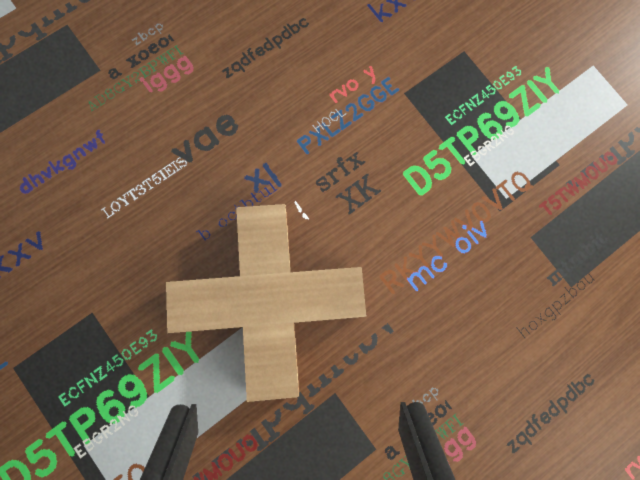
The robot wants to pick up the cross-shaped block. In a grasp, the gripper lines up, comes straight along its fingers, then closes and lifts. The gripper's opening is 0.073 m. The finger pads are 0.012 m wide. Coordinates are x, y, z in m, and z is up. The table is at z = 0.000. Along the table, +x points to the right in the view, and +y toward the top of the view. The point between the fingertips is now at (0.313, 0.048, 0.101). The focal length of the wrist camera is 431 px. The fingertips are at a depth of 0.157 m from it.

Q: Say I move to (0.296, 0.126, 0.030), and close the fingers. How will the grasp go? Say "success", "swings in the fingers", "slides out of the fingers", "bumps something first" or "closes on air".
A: closes on air

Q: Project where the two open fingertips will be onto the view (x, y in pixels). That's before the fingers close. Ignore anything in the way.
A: (204, 236) and (337, 237)

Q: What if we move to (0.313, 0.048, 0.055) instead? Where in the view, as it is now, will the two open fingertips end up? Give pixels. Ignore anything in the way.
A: (221, 392) and (376, 391)

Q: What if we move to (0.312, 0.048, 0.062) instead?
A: (216, 395) and (378, 394)
